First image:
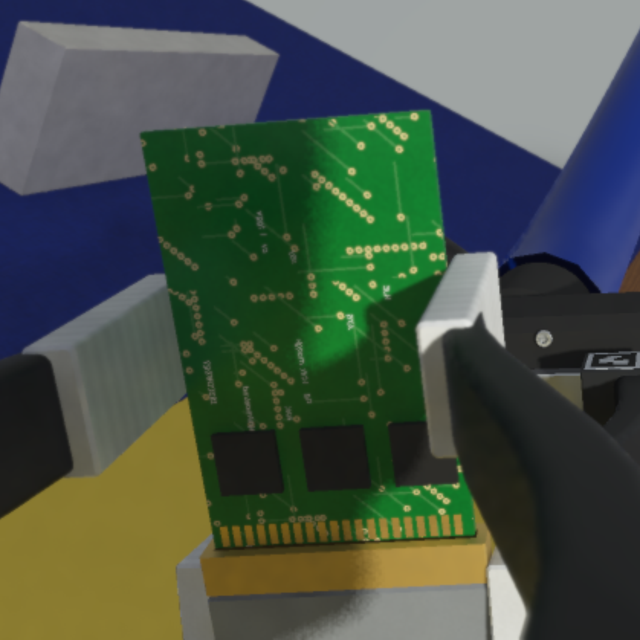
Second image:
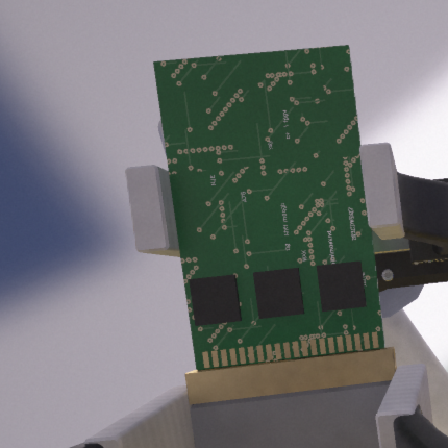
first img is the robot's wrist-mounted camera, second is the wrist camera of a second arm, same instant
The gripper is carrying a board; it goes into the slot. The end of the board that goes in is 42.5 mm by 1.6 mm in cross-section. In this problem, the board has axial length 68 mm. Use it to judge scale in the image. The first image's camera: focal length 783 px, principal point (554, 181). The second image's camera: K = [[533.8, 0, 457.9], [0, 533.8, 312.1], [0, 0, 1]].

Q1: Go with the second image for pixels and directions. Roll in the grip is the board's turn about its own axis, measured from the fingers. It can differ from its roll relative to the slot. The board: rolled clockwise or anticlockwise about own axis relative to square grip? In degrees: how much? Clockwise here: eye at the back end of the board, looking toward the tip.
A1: 0 degrees
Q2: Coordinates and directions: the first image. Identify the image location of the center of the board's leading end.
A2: (345, 539)
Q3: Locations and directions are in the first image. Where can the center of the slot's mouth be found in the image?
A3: (345, 540)
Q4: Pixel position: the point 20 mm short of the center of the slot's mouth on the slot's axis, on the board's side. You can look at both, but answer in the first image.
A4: (329, 427)
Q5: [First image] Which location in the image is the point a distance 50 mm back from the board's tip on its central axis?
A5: (302, 242)
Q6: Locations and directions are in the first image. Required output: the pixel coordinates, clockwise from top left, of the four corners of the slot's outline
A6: (219, 542), (477, 529), (476, 537), (213, 551)
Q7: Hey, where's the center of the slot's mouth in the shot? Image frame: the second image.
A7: (292, 359)
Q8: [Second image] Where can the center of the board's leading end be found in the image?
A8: (292, 359)
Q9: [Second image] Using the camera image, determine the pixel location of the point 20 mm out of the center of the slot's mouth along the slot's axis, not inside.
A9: (281, 272)
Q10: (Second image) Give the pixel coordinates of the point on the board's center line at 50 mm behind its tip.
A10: (263, 137)
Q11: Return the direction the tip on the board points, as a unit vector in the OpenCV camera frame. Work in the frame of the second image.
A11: [0.11, 0.99, 0.06]
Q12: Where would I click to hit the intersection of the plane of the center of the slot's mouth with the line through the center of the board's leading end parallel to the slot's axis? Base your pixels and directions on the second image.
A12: (292, 359)
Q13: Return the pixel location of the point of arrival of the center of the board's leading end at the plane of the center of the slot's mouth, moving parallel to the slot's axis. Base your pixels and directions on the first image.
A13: (345, 540)
